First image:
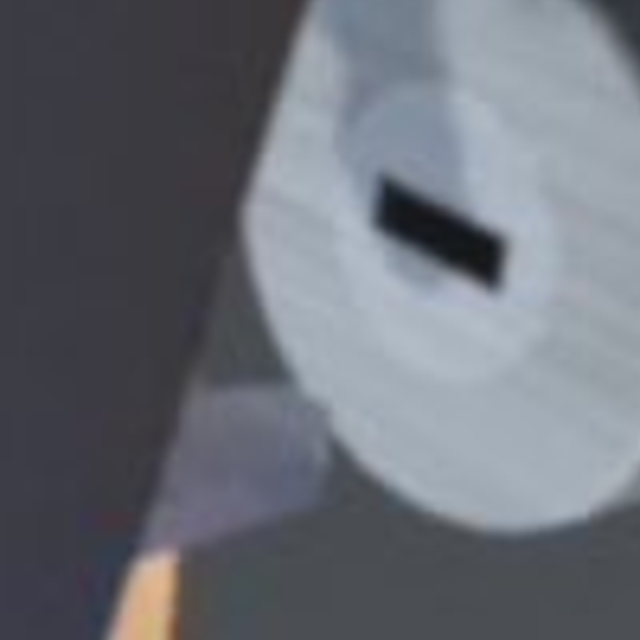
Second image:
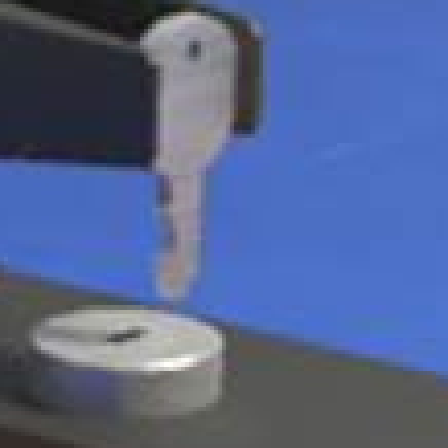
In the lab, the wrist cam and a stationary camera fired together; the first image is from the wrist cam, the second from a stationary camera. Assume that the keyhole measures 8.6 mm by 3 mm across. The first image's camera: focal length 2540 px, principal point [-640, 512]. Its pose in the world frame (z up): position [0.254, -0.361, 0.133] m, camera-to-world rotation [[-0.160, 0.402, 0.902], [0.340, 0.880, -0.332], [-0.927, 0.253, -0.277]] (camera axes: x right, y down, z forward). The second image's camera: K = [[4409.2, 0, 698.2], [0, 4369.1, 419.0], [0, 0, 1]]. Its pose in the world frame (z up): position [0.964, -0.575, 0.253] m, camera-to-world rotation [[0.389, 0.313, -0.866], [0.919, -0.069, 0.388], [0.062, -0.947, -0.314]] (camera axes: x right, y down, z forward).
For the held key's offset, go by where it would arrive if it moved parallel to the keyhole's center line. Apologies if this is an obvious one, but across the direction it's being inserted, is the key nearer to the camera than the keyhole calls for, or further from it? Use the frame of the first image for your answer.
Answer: further

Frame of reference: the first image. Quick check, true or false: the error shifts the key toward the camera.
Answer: False

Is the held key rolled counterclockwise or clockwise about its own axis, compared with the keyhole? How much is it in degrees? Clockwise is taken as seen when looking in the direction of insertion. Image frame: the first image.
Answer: 0°

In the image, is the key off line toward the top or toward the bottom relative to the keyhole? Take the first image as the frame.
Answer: Toward the bottom

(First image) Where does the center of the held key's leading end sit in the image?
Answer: [311, 420]

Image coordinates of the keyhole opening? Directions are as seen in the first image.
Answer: [439, 233]

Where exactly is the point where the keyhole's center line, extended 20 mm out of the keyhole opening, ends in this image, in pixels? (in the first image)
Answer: [78, 332]

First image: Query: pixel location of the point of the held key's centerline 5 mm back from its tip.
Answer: [223, 449]

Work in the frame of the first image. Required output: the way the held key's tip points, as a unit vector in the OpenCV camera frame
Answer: [0.92, -0.27, 0.28]

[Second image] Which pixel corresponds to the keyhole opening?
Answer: [125, 336]

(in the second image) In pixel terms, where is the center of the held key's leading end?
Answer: [171, 296]

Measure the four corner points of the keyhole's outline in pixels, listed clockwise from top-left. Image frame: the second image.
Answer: [100, 341], [134, 328], [150, 332], [116, 345]

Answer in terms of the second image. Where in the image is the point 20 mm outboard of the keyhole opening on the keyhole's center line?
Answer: [128, 210]

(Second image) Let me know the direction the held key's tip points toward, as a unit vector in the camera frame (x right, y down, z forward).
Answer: [-0.08, 0.95, 0.31]

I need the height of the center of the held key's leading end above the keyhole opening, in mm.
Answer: 8

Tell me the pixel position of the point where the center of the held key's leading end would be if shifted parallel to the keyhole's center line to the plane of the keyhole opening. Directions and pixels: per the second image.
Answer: [170, 343]

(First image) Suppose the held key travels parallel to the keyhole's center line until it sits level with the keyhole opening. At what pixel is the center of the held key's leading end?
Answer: [440, 382]

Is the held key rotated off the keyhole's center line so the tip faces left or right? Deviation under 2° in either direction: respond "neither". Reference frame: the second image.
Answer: neither

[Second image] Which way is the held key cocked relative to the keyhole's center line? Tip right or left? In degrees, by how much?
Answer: 1° left

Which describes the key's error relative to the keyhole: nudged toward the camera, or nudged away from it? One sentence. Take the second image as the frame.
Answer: It's nudged toward the camera.

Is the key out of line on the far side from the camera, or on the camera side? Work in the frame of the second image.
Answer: On the camera side, 3 mm.
